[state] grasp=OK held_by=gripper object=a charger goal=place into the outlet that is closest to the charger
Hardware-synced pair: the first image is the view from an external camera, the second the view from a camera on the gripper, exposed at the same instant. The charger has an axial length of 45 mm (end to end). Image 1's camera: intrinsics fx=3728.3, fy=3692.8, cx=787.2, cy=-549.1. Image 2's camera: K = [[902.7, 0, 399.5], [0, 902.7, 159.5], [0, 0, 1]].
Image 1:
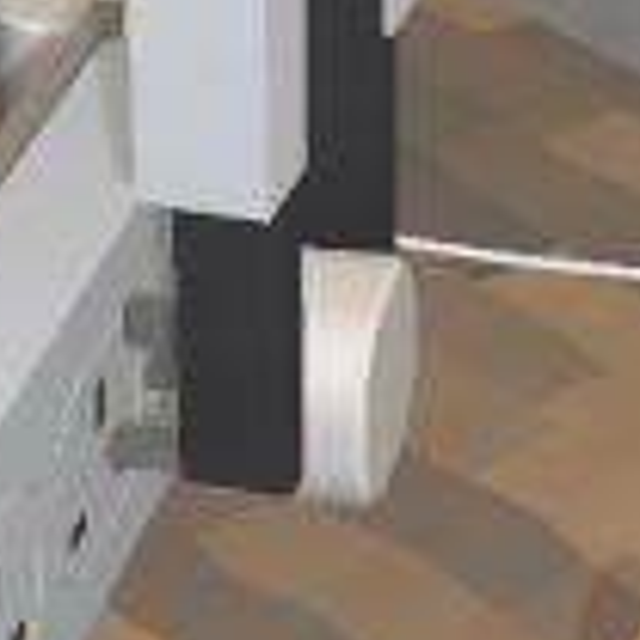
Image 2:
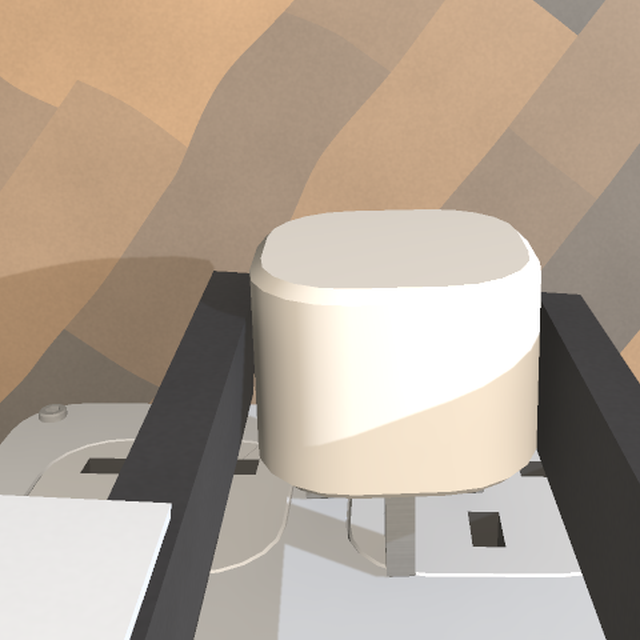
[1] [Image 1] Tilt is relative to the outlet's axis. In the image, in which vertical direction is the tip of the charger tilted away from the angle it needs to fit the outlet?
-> Down
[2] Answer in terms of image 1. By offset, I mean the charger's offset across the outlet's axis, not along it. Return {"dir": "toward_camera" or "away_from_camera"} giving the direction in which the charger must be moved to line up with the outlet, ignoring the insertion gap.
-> {"dir": "toward_camera"}
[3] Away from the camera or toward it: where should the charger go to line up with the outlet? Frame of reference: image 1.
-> Toward it
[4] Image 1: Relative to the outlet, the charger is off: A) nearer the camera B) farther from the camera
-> B
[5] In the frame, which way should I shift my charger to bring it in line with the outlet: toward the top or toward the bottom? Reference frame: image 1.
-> bottom
